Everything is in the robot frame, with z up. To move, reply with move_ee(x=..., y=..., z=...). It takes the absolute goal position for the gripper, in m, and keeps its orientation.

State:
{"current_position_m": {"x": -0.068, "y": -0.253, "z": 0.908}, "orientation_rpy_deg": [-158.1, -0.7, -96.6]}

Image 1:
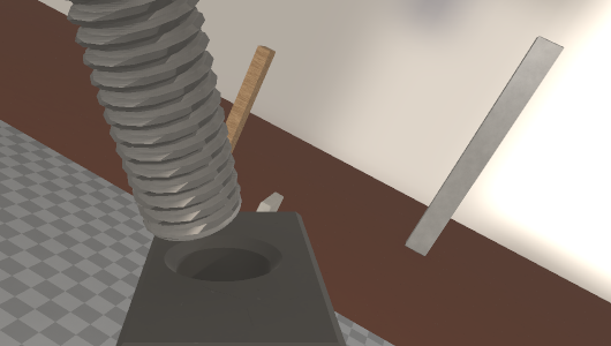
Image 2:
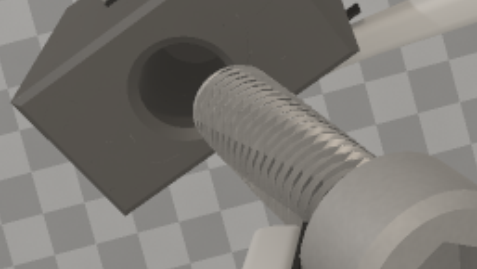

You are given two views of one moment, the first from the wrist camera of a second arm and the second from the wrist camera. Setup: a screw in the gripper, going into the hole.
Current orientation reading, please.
[-158.1, -0.7, -96.6]
